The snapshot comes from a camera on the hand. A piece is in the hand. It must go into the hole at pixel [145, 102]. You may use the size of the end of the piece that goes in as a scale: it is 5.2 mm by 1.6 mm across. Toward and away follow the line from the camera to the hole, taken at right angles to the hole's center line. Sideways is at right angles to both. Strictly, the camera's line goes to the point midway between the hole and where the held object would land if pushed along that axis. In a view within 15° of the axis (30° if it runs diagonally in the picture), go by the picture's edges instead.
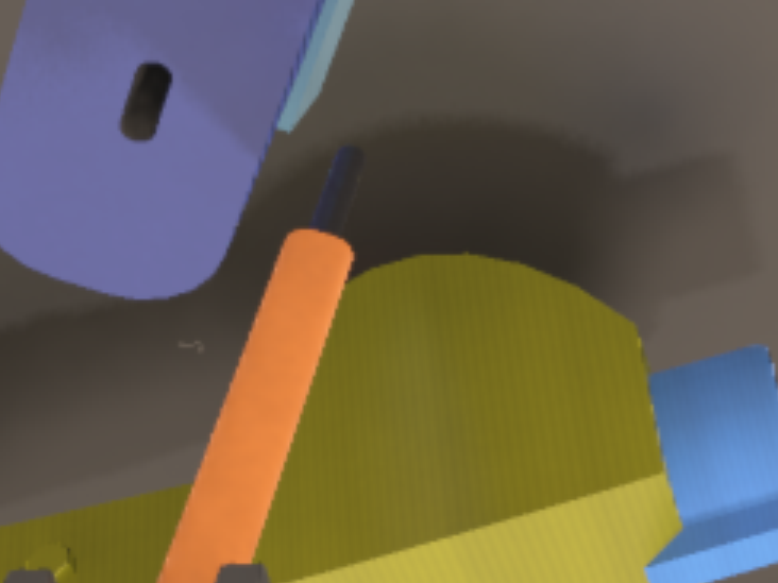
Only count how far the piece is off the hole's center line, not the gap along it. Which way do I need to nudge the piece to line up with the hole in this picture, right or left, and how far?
Left, 11 mm

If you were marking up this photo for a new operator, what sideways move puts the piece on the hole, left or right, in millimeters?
Left, 11 mm

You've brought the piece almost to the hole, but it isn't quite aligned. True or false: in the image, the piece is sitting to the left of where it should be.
False
